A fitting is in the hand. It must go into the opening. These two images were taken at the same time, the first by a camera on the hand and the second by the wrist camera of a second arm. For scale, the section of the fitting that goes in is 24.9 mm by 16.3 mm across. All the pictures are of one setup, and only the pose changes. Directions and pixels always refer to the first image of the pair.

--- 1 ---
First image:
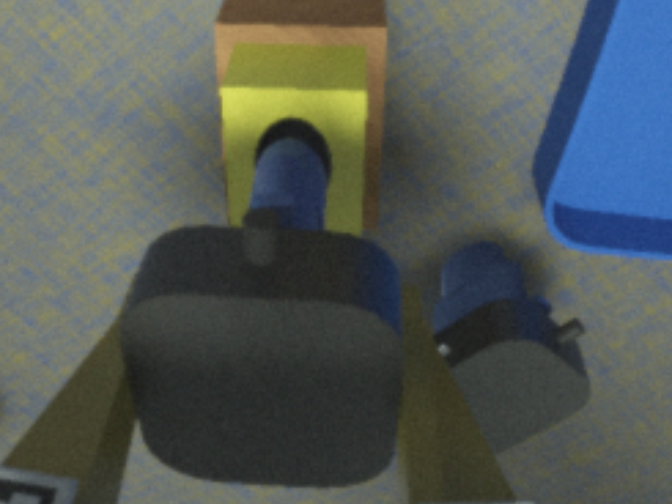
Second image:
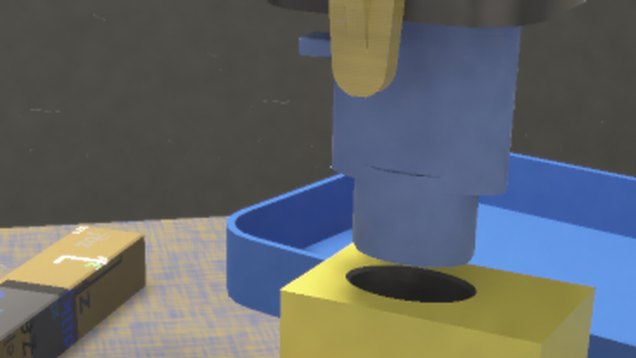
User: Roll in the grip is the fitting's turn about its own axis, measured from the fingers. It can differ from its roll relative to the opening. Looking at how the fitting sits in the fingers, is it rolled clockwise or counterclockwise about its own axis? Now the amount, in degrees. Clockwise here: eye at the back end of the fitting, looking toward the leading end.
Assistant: 0.0 deg

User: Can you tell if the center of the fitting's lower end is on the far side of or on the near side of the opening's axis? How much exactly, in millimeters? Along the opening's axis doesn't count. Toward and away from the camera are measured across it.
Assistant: 0 mm

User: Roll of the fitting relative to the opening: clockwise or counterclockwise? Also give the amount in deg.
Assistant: 0.0 deg

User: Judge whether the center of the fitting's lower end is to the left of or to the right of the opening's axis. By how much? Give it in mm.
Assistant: 0 mm

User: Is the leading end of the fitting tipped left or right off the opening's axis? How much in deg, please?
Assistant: 0.0 deg
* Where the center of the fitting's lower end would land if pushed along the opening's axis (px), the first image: (293, 165)

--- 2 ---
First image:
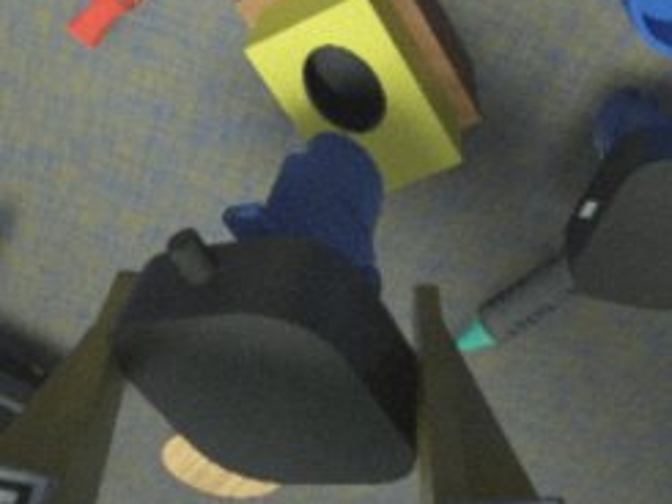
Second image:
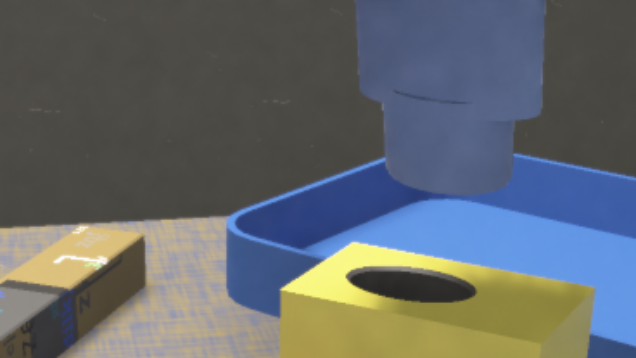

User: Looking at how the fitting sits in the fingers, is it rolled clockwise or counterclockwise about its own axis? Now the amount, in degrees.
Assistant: Counterclockwise, 26.3 deg

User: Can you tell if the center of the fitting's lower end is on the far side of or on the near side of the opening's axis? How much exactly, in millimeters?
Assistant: Far side, 7 mm

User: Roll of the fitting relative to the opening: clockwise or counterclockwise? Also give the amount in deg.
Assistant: Clockwise, 4.7 deg

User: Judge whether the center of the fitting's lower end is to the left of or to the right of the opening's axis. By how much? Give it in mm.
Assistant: Right, 2 mm

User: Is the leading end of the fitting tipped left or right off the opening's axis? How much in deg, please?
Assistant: Right, 8.7 deg
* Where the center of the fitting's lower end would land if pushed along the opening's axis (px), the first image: (351, 115)

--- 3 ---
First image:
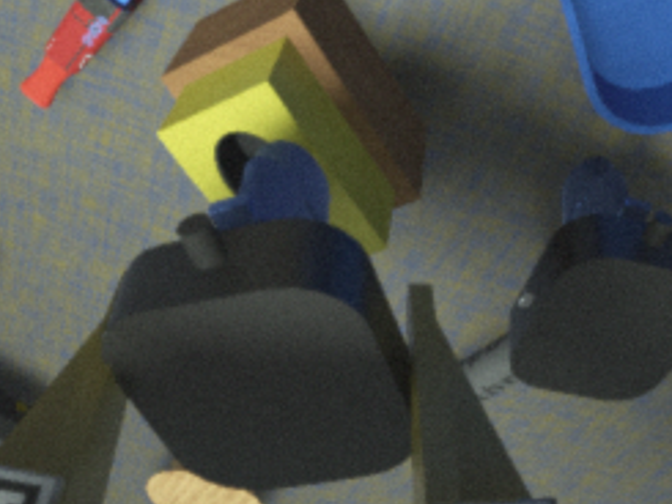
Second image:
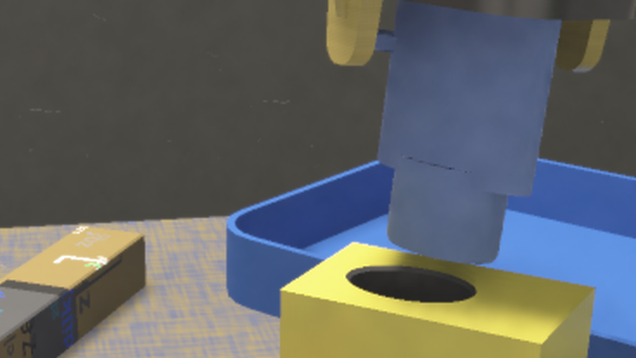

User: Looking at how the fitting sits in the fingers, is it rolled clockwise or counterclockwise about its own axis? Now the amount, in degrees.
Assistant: Counterclockwise, 19.1 deg

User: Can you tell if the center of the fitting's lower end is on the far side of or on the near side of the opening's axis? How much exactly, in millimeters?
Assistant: Near side, 5 mm

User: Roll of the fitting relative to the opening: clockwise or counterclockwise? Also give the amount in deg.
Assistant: Clockwise, 13.1 deg

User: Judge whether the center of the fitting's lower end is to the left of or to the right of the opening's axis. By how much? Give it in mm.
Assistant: Right, 8 mm

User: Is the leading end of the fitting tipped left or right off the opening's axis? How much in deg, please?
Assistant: Left, 6.0 deg
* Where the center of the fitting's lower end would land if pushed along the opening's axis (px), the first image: (295, 169)

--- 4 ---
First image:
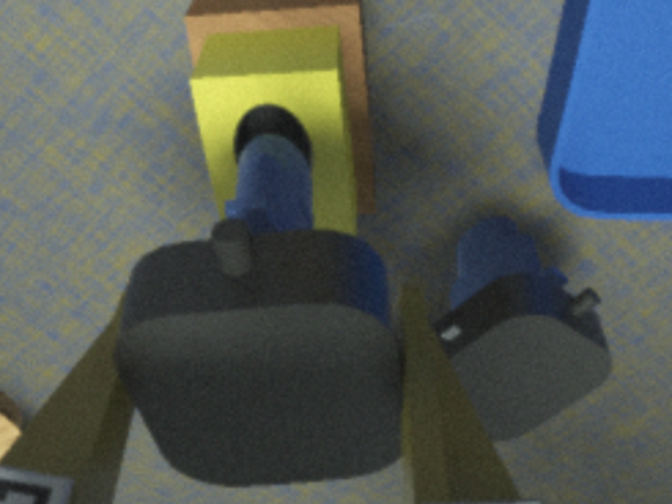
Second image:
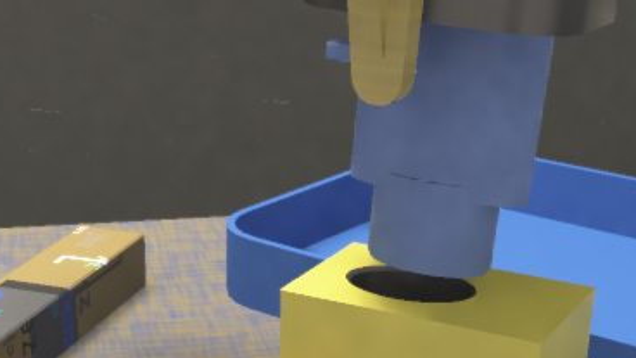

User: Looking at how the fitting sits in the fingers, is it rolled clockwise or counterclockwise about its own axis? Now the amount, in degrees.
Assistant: Counterclockwise, 8.6 deg

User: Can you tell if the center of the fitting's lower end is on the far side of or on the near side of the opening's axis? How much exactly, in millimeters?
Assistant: Far side, 3 mm

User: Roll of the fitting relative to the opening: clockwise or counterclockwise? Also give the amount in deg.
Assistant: Counterclockwise, 2.7 deg

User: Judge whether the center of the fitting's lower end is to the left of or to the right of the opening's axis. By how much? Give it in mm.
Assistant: Right, 1 mm

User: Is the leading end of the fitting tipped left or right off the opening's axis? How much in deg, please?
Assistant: Left, 4.1 deg
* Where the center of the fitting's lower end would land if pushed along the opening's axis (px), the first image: (277, 164)

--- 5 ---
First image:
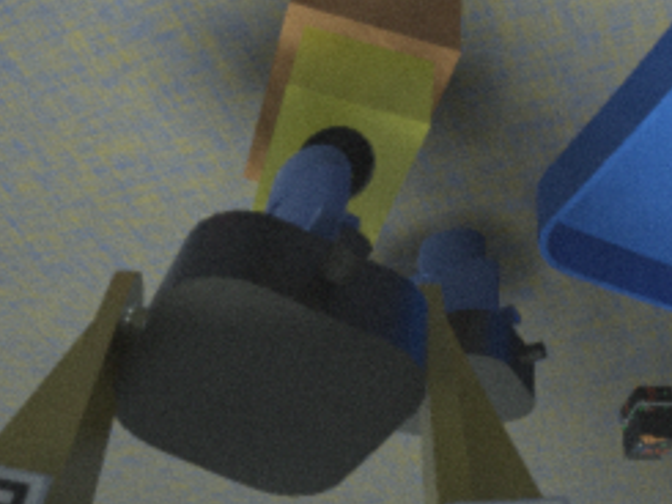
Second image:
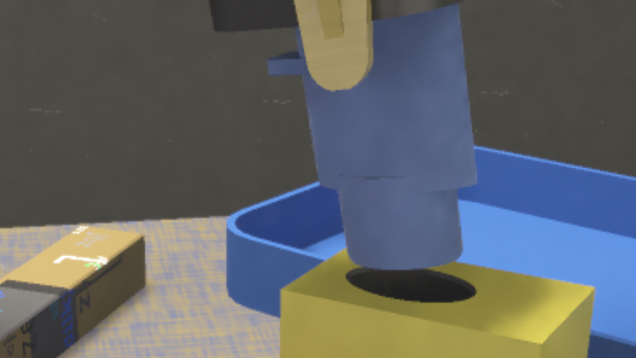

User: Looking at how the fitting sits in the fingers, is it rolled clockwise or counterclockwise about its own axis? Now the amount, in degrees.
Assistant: Clockwise, 26.5 deg

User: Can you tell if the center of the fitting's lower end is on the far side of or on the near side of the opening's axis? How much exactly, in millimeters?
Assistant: 0 mm

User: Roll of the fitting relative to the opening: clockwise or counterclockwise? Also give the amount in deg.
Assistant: Clockwise, 11.4 deg

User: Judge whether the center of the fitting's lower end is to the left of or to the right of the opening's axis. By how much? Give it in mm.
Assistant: Left, 4 mm
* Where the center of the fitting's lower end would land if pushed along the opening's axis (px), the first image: (316, 163)

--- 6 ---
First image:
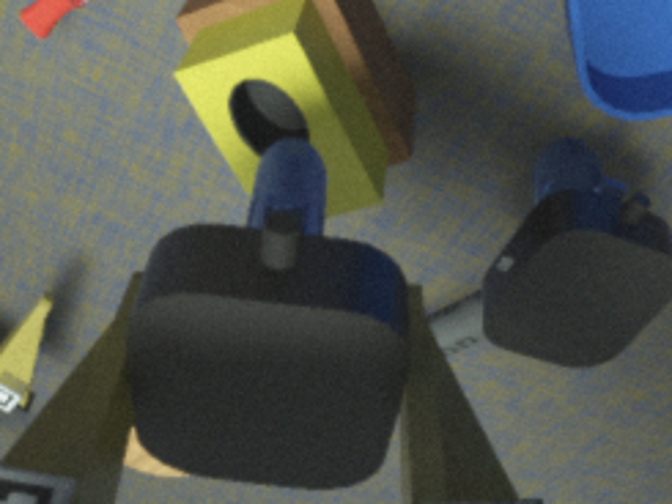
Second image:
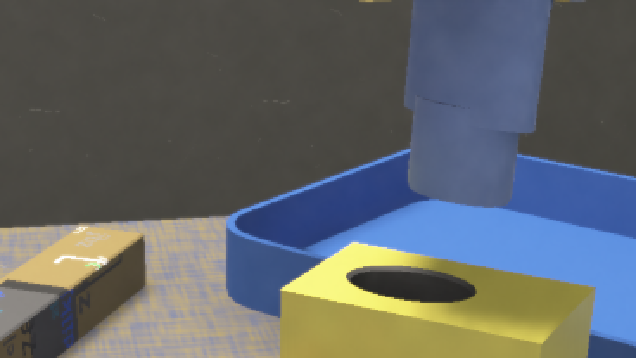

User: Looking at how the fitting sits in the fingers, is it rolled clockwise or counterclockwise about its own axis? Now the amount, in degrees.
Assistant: Clockwise, 5.9 deg

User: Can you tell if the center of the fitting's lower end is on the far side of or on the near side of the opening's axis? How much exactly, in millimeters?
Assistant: Far side, 1 mm

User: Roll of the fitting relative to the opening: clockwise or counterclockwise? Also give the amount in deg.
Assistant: Clockwise, 30.6 deg

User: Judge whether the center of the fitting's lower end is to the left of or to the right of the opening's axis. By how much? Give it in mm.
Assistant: Right, 9 mm

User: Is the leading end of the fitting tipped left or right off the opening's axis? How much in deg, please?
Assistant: Left, 4.5 deg
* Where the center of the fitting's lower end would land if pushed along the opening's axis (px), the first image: (303, 136)
